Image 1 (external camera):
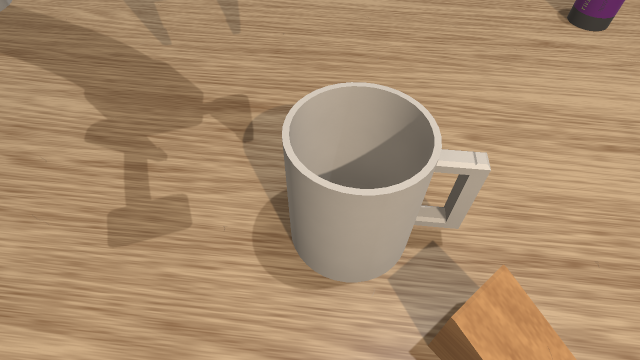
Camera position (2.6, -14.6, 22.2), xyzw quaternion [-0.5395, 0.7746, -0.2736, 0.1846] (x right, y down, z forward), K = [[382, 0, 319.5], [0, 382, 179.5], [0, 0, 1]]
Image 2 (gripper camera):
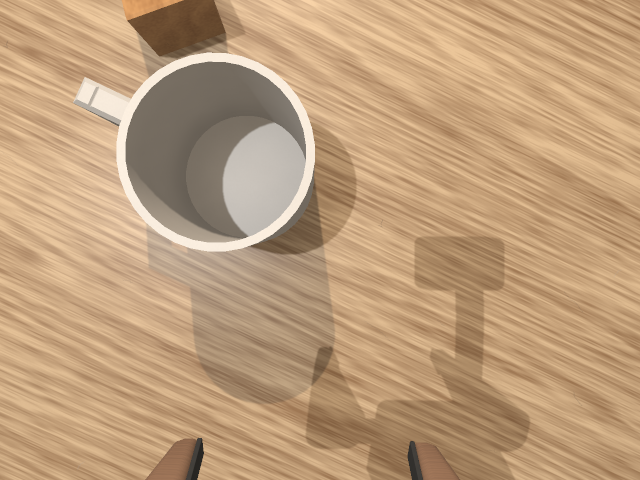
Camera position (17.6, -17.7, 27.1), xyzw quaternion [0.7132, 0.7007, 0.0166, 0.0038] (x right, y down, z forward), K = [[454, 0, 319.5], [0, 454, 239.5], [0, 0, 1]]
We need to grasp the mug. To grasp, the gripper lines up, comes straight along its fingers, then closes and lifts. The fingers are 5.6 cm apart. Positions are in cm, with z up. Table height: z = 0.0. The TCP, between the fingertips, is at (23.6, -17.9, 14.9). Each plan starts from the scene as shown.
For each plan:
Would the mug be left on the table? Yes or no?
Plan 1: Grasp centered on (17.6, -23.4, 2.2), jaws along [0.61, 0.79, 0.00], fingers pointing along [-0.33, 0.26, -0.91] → Yes
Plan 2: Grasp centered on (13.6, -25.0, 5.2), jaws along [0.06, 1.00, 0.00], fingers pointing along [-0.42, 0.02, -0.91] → No
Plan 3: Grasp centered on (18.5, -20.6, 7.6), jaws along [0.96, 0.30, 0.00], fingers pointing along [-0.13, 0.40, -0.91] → No
